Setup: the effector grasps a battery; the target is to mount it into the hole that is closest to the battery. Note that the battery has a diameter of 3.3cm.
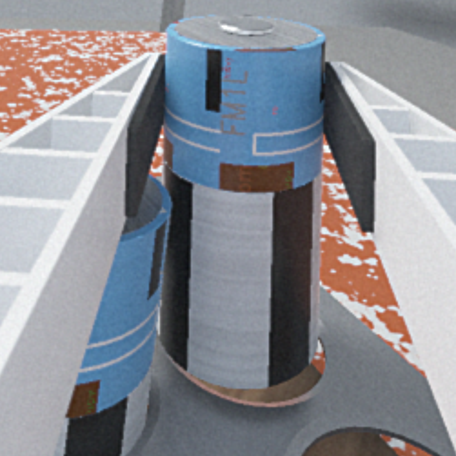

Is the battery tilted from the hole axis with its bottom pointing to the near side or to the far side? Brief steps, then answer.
If it were straight, the battery would be seen about 57° from end-on
It's seen about 56° from end-on
Its back end leans 57 - 56 = 1° to the near side, so its bottom points to the far side
Final answer: far side
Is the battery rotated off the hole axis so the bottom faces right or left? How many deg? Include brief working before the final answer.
Bottom at [236, 326]
50 mm back along its center line: [243, 82]
If it were straight, that would be at [265, 83]
The difference has a component of 21.0 px left
At about 4.83 px/mm, that's 21.0 / 4.83 = 4.3 mm
Its back end leans asin(4.3 / 50) = 5° that way, so its bottom points right
Final answer: 5° right
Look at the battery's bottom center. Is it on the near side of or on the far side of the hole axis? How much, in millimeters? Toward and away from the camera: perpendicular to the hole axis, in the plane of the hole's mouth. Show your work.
Bottom at [236, 326], hole at [245, 332]
Gap along the axis ≈ 2.6 mm
Pushed straight in, it lands at [235, 339]
Its miss has a component of 9.2 px to the near side
Scale that way ≈ 3.28 px/mm
Offset = 9.2 / 3.28 = 2.8 mm
Final answer: 2.8 mm to the near side
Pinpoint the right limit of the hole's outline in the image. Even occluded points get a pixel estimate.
[326, 351]
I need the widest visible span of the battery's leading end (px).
162
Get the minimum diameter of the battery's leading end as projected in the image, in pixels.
112
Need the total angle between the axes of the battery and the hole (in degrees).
5
